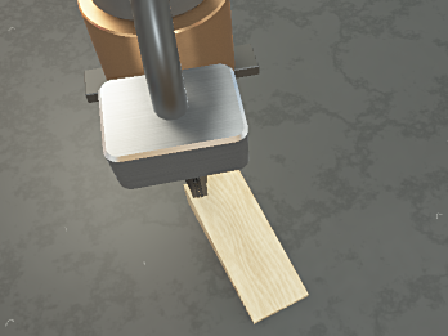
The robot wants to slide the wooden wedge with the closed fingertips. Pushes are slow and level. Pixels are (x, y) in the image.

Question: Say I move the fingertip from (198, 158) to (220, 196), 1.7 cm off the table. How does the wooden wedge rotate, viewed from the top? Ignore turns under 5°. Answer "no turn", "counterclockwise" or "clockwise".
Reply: no turn
